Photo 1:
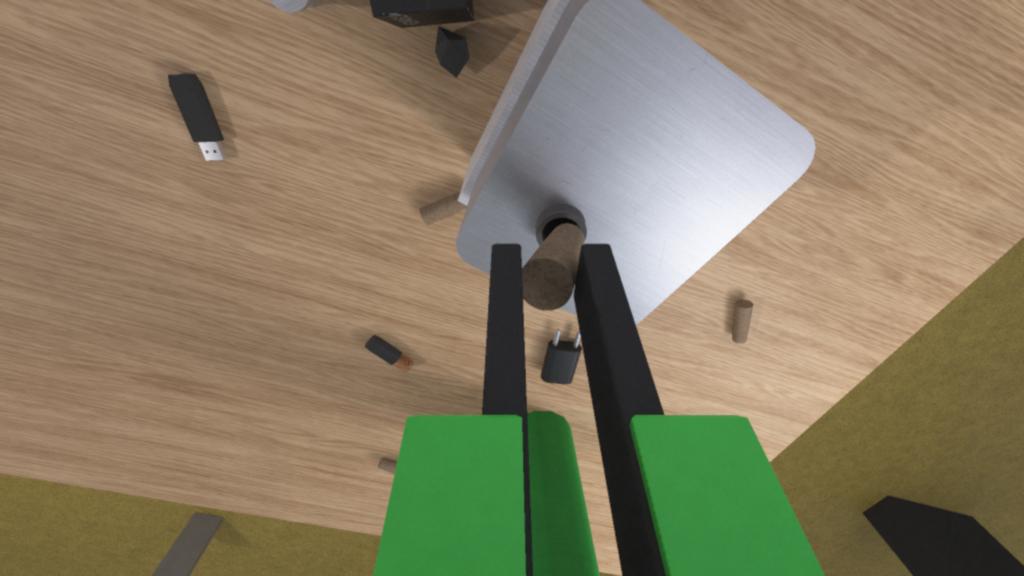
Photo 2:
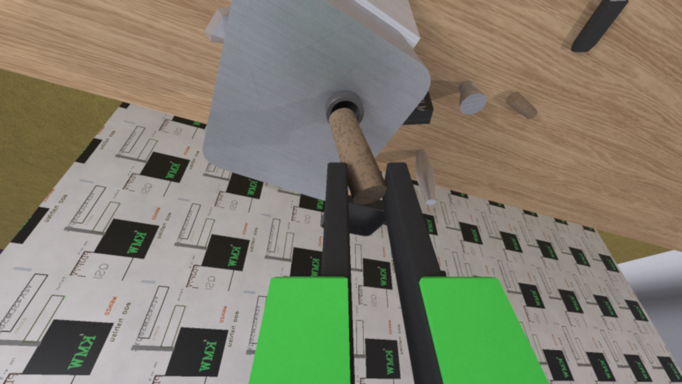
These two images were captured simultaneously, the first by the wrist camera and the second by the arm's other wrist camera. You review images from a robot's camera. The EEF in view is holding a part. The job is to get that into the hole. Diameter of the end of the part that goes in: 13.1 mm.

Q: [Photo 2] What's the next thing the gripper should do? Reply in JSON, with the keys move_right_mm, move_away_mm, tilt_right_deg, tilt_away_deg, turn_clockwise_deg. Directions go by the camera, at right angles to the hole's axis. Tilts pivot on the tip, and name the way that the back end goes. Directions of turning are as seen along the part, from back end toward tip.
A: {"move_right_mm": 1.9, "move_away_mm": 0.5, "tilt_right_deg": -10, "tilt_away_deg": -17, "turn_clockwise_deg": 0}
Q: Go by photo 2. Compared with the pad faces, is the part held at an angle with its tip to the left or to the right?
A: Left
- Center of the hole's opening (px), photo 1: [561, 234]
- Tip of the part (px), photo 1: [567, 240]
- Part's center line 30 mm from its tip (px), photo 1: [551, 271]
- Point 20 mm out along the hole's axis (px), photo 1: [564, 268]
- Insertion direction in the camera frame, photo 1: [0.06, -0.63, 0.77]
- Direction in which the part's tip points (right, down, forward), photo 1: [0.27, -0.39, 0.88]
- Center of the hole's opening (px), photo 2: [345, 114]
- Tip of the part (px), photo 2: [341, 118]
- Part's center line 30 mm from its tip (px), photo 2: [362, 173]
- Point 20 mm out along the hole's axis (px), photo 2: [348, 140]
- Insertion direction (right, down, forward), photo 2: [-0.06, -0.73, 0.68]
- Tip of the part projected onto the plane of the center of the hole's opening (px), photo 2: [340, 114]
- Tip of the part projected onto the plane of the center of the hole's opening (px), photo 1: [566, 235]
